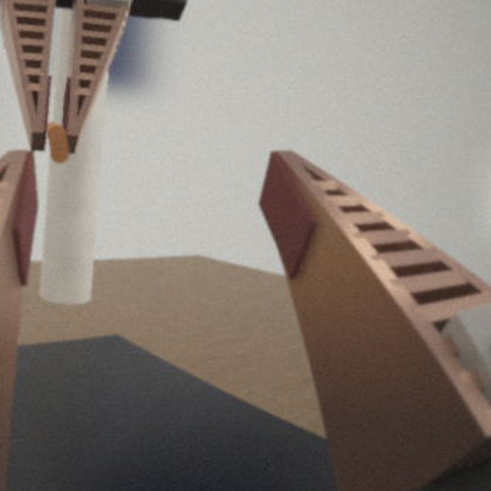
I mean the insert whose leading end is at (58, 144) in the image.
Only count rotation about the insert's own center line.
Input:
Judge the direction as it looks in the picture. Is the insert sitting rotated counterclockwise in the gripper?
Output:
yes
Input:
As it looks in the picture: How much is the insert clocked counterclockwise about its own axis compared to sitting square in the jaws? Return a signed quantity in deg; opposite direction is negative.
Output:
13.8
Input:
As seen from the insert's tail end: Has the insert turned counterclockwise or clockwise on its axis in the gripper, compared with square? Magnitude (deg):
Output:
13.8° clockwise
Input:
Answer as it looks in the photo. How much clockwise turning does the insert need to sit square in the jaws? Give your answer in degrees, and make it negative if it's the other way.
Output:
13.8
